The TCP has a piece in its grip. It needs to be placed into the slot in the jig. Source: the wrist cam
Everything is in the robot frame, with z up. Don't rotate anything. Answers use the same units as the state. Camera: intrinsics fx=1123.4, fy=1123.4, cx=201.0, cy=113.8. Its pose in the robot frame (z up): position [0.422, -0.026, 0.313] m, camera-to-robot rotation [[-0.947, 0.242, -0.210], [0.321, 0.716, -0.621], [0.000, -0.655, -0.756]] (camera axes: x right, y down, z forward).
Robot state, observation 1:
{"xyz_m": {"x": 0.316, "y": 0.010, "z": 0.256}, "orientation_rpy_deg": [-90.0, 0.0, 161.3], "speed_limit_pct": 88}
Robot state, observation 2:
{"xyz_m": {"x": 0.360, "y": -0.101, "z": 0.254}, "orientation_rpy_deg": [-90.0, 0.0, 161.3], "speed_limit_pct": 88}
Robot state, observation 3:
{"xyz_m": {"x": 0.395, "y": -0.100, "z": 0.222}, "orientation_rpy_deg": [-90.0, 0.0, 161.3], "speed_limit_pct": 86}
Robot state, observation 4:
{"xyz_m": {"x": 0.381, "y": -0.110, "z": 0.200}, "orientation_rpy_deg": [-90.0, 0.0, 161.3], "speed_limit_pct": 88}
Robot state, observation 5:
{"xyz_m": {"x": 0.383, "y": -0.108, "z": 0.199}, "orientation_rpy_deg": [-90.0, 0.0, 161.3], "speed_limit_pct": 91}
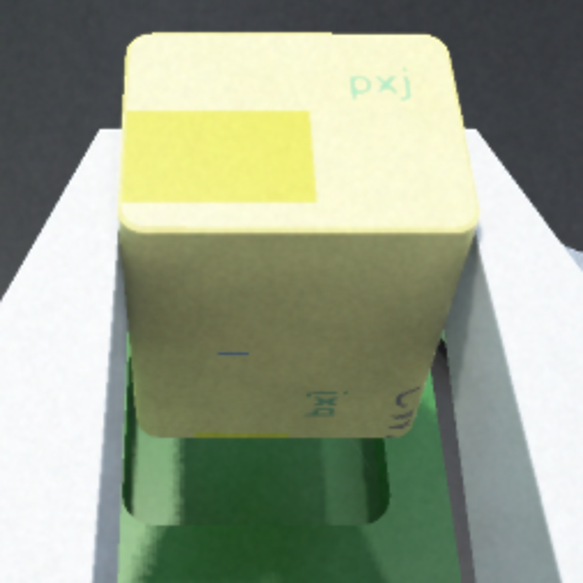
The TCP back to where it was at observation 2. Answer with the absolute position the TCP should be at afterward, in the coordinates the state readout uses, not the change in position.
{"x": 0.360, "y": -0.101, "z": 0.254}
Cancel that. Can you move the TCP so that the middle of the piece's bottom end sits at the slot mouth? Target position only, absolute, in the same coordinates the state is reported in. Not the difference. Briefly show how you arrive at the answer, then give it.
Now at {"x": 0.383, "y": -0.108, "z": 0.199}
Move by {"x": 0.002, "y": 0.000, "z": -0.027}
x: 0.383 + 0.002 = 0.385
y: -0.108 + 0.000 = -0.108
z: 0.199 - 0.027 = 0.172
Answer: {"x": 0.385, "y": -0.108, "z": 0.172}
